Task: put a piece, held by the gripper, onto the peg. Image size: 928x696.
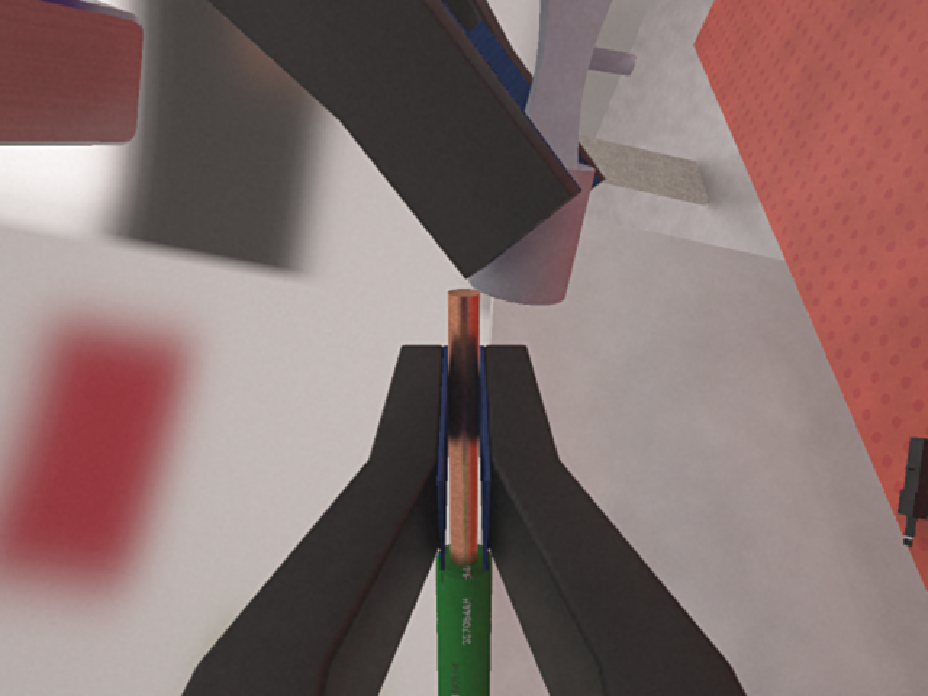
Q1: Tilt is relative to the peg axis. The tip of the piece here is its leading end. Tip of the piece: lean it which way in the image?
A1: Right
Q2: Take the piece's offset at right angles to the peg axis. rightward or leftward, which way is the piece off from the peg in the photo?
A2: rightward
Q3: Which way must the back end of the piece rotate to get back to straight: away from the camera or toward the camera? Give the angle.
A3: Away from the camera, 3°
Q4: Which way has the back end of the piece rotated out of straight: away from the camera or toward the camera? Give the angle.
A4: Toward the camera, 3°
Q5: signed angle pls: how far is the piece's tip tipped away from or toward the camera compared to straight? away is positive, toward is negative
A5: +3°
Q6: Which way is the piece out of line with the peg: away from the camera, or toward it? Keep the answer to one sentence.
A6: It is out of line toward the camera.
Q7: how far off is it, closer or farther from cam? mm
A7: closer, 3 mm
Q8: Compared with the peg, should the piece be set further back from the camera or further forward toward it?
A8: Further back
